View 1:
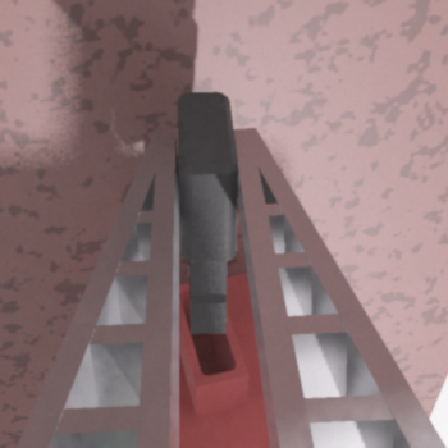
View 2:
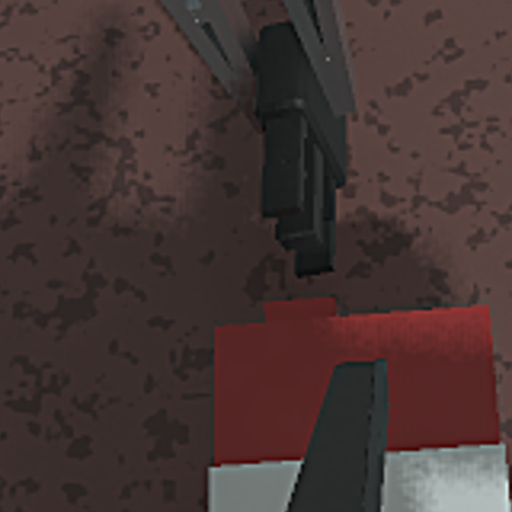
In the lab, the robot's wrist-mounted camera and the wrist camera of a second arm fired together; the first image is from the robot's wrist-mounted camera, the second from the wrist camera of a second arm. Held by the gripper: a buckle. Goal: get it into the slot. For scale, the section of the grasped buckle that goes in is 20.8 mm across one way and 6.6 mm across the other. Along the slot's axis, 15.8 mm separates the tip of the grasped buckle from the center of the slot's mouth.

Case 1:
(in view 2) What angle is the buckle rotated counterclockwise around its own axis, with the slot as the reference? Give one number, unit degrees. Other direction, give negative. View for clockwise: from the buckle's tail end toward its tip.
-12
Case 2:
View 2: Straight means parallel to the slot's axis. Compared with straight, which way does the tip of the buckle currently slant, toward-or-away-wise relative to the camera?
Toward the camera
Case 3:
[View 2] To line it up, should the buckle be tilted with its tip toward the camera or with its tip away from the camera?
Tilt it 7° with its tip away from the camera.
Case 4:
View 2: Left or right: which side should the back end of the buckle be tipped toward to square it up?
Left
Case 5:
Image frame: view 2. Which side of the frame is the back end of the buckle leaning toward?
Right
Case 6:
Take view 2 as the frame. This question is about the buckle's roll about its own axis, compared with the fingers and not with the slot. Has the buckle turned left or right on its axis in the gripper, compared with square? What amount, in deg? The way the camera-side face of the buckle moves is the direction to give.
0°
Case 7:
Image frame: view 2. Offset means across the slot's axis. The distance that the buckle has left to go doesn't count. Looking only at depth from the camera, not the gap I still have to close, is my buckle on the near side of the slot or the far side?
It's on the near side.
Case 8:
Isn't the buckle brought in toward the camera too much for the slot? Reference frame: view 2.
Yes
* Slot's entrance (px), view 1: (206, 328)
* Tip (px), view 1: (206, 296)
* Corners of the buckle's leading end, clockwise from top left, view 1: (188, 263), (220, 263), (226, 333), (190, 333)
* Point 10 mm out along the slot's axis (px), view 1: (206, 300)
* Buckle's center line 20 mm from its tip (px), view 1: (206, 218)
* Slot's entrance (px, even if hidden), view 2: (308, 335)
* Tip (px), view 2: (298, 242)
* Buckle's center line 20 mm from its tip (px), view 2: (301, 151)
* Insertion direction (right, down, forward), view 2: [0.08, 0.88, -0.48]
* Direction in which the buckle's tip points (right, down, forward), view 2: [0.05, 0.81, -0.59]
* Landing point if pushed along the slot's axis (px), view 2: (300, 327)
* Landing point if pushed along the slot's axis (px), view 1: (206, 342)
